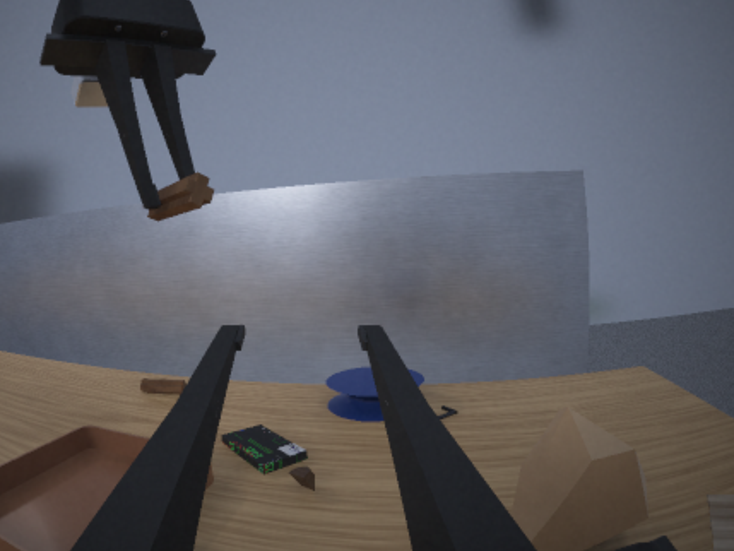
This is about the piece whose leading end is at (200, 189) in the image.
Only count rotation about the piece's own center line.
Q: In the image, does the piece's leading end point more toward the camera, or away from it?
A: Toward

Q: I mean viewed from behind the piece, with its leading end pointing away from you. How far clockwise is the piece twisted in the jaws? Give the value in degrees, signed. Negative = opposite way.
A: -26

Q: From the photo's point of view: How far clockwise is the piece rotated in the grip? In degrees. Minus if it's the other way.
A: 26

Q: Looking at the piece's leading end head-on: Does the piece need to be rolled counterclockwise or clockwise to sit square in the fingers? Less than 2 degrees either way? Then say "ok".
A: Counterclockwise
